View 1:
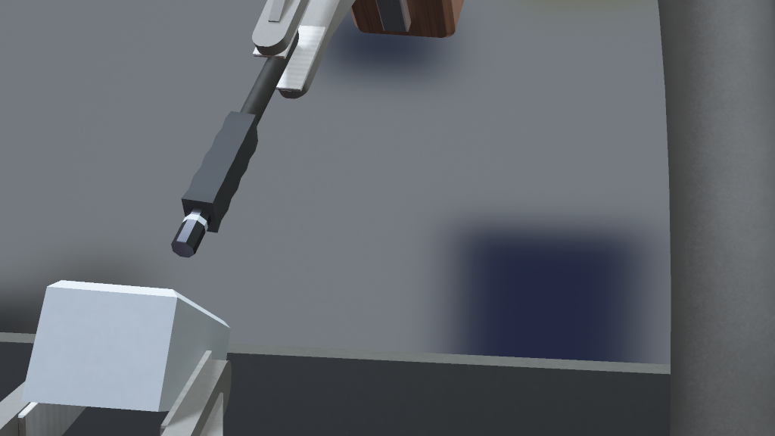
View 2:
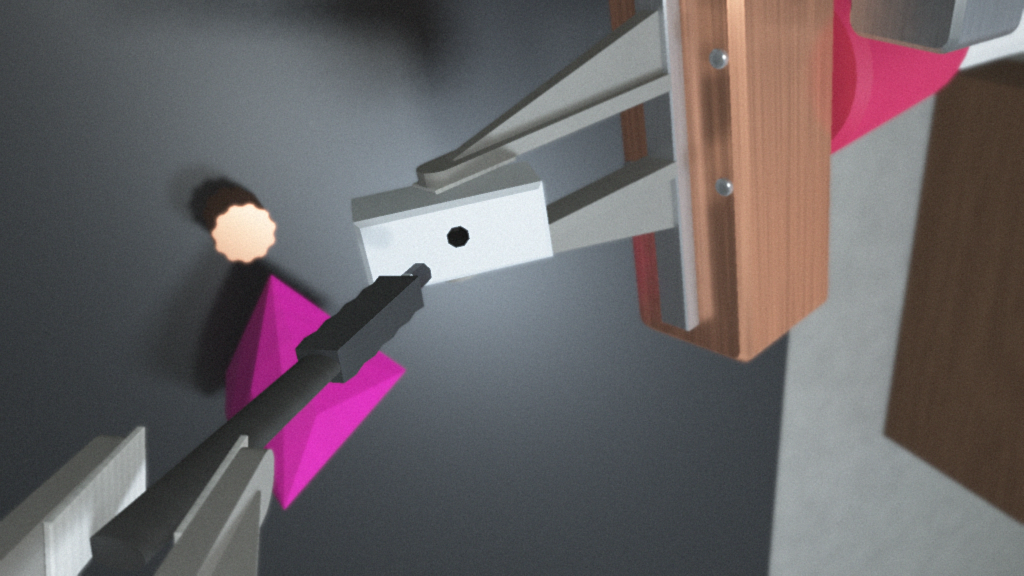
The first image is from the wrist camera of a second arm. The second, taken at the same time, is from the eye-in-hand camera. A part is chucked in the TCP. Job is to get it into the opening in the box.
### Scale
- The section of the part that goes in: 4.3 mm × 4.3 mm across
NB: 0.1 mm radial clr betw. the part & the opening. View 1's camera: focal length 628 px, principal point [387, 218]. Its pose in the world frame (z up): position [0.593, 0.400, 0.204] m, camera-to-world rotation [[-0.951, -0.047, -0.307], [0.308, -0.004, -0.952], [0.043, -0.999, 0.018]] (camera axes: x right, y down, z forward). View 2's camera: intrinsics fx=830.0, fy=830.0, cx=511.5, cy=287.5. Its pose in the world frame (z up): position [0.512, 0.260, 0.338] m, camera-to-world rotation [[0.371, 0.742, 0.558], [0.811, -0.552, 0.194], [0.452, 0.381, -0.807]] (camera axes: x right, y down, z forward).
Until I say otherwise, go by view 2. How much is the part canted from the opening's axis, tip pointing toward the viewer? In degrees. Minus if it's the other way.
-9

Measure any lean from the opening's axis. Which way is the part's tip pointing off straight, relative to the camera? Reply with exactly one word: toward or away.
away

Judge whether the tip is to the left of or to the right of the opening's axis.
left

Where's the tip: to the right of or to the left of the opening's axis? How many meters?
left, 0.0092 m

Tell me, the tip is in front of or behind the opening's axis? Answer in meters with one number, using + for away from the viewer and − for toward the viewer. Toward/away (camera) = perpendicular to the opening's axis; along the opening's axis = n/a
0.0001

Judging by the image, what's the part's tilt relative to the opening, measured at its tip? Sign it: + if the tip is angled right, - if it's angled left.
28°
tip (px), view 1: [182, 249]
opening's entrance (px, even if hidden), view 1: [163, 304]
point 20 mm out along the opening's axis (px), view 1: [182, 189]
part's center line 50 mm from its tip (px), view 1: [258, 99]
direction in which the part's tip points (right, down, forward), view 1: [-0.13, 0.69, -0.71]
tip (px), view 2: [421, 272]
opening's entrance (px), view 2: [458, 236]
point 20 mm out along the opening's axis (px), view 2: [473, 275]
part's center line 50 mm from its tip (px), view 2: [278, 403]
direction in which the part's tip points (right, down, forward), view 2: [0.31, -0.39, 0.87]
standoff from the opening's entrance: 0.0113 m
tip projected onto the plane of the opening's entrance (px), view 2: [416, 250]
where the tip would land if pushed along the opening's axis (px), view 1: [172, 311]

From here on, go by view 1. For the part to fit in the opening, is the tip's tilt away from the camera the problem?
No

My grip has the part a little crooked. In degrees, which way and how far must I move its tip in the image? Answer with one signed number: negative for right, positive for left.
-13°
